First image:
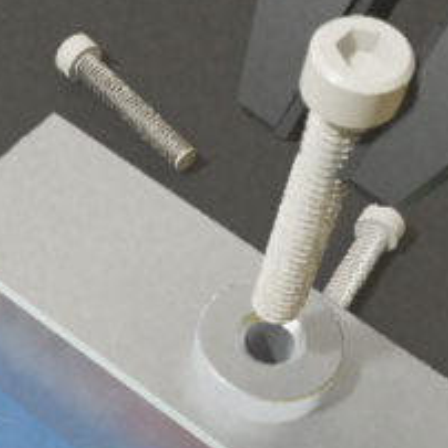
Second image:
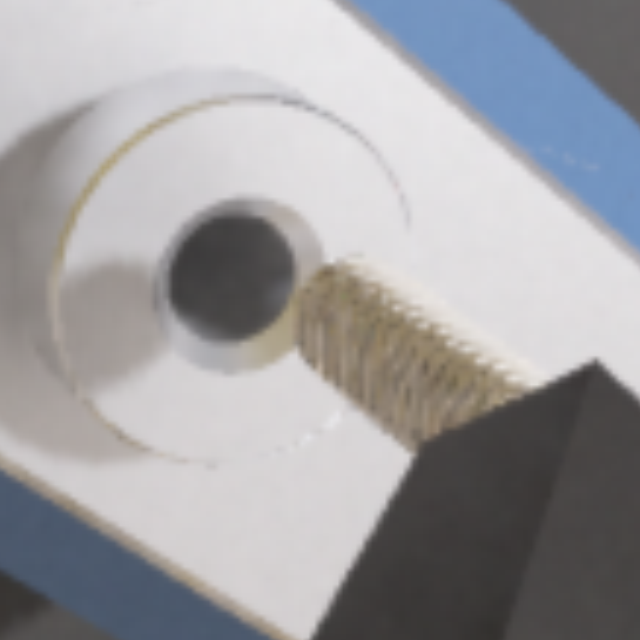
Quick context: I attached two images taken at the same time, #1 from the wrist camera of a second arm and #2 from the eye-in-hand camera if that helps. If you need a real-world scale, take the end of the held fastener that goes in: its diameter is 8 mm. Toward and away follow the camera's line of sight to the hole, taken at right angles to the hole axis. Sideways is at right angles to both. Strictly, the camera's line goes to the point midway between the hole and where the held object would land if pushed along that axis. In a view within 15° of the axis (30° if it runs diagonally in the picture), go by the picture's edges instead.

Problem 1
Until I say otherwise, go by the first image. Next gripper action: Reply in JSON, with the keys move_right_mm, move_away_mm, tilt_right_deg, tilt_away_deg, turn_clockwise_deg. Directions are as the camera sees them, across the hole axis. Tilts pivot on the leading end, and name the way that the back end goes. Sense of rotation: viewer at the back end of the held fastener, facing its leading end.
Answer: {"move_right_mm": 0.9, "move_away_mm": 2.4, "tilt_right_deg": 0, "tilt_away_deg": 0, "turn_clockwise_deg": 0}
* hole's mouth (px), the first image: (271, 337)
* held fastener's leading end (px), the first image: (277, 304)
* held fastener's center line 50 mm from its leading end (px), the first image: (359, 64)
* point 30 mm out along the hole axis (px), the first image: (312, 222)
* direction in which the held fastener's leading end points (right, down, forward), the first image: [-0.05, 0.48, 0.88]
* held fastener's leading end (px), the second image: (350, 316)
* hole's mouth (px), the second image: (241, 286)
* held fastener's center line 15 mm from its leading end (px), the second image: (466, 406)
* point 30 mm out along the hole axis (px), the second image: (460, 461)
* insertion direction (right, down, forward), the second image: [-0.53, -0.40, 0.74]
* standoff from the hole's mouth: 0.0123 m
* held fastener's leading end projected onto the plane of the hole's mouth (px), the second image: (267, 253)
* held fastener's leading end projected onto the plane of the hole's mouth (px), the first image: (262, 347)

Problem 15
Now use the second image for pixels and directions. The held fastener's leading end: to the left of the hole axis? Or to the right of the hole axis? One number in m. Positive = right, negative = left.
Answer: +0.0019

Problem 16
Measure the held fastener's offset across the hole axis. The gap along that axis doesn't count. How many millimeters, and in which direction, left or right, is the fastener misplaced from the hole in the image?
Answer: 1.9 mm, right
